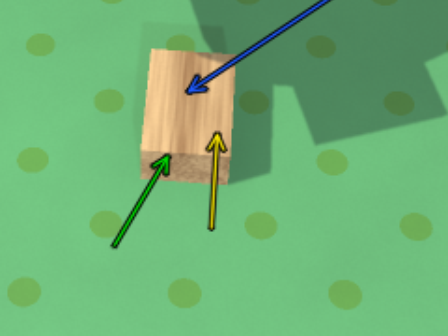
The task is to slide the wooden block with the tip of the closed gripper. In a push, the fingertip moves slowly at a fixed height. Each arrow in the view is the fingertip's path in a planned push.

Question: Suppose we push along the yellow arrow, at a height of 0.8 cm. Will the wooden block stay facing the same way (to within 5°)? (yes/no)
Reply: no
